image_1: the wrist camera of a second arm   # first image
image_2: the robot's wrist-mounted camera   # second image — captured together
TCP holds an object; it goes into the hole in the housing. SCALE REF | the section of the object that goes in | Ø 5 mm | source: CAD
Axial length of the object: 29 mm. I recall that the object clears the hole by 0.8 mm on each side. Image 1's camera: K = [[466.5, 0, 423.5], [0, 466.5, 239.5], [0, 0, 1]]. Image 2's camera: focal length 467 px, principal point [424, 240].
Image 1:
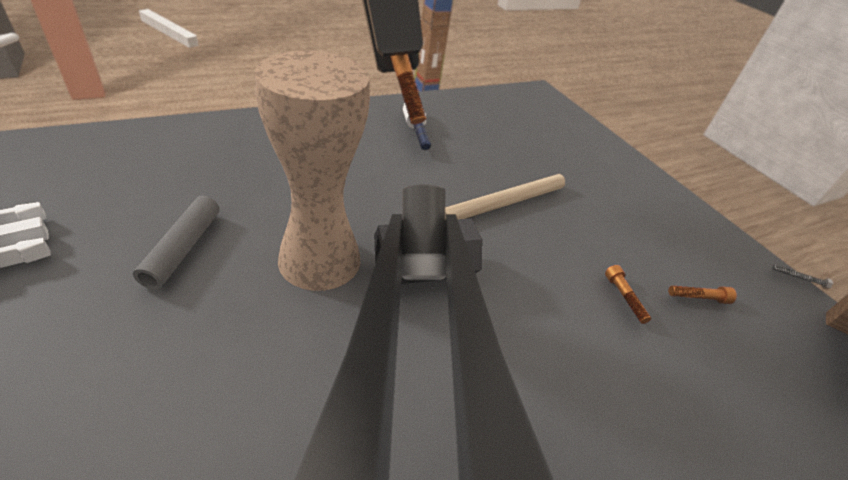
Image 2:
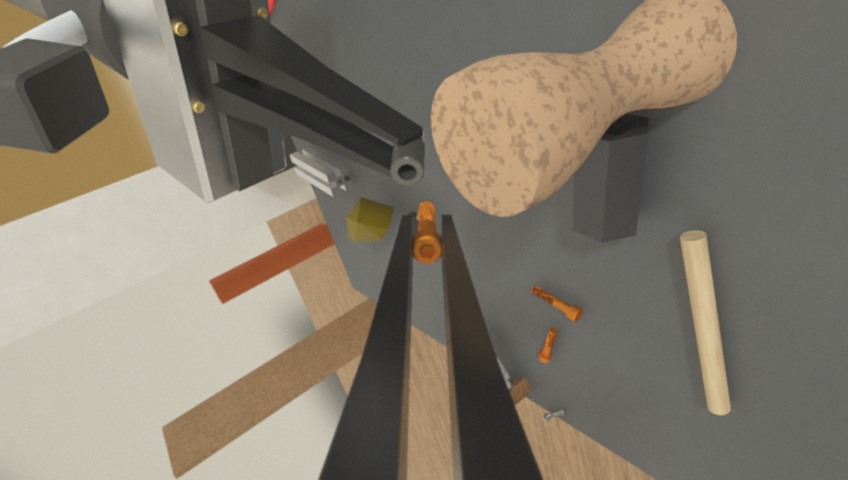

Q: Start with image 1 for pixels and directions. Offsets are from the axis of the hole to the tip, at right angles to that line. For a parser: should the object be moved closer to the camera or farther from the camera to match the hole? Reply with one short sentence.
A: It should be moved closer to the camera.
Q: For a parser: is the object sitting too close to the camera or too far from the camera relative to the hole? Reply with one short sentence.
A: It is too far from the camera.
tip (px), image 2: [426, 208]
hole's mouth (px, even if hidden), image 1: [424, 189]
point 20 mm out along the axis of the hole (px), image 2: [404, 208]
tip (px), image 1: [418, 121]
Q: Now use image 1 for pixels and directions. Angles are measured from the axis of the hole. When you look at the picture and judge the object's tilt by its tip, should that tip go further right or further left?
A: The tip should go further left.
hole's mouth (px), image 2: [407, 172]
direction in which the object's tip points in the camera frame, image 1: [0.28, 0.96, -0.09]
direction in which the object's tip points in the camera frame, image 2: [0.00, -0.43, 0.91]
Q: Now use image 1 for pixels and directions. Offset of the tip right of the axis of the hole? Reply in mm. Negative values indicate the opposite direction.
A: -2
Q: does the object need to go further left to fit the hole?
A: no
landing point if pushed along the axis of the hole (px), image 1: [418, 194]
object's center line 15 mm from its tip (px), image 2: [427, 228]
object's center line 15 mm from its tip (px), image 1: [404, 72]
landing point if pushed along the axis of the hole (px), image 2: [427, 170]
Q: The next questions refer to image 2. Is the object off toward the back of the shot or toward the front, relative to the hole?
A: Toward the front
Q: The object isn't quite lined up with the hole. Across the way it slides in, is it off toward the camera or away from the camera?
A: toward
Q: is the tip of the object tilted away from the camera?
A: yes
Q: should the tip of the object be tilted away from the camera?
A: no
